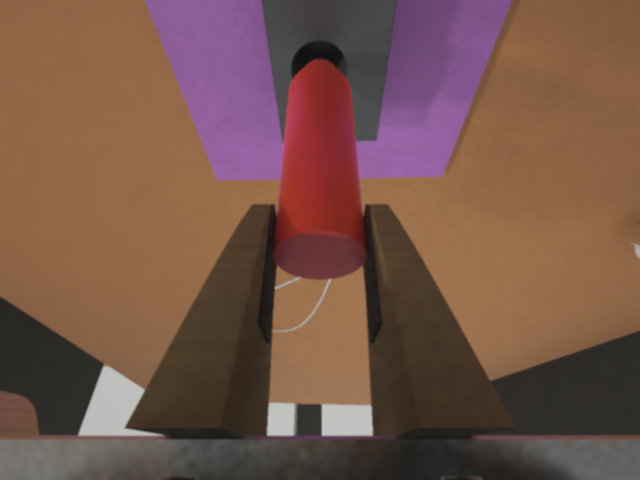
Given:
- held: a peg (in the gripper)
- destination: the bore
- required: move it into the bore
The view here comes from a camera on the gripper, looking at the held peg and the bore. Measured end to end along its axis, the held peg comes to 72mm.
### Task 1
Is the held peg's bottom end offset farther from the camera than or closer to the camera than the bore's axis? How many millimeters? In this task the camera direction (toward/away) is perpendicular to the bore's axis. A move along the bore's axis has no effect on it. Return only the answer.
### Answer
Closer, 4.7 mm
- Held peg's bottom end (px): (319, 76)
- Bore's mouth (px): (319, 71)
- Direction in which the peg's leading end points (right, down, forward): [0.00, -0.82, 0.57]
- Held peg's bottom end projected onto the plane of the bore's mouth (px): (320, 58)
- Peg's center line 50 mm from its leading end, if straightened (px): (319, 182)
